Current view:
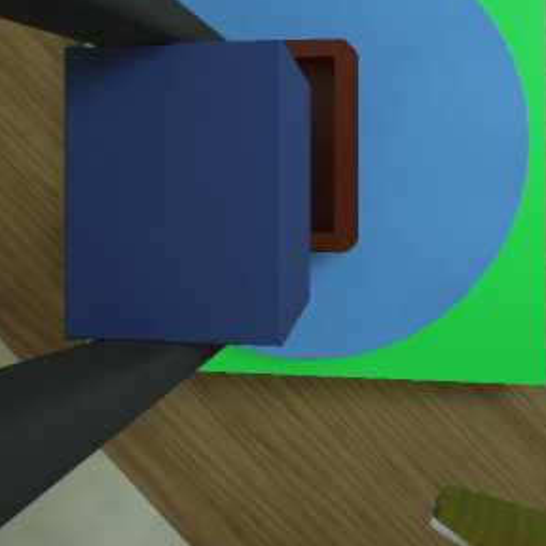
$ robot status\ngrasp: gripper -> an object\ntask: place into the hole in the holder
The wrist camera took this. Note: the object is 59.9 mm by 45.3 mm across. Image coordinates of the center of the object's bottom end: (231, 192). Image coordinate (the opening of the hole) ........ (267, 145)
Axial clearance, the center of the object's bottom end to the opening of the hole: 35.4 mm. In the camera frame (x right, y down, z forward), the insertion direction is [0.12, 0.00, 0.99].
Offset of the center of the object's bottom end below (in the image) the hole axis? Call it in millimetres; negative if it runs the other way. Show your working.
Leading end at (231, 192), hole at (267, 145)
Gap along the axis ≈ 35.4 mm
Pushed straight in, it lands at (257, 192)
Its miss has a component of 47.6 px toward the bottom of the picture
Scale that way ≈ 2.86 px/mm
Offset = 47.6 / 2.86 = 16.6 mm
So: +16.6
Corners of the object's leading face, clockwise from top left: (157, 91), (308, 88), (308, 297), (157, 294)
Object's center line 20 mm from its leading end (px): (211, 192)
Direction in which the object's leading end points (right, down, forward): [0.13, 0.00, 0.99]
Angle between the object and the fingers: 20°
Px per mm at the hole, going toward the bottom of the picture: 2.9
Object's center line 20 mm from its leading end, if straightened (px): (211, 192)
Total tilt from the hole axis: 0°
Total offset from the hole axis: 17.1 mm
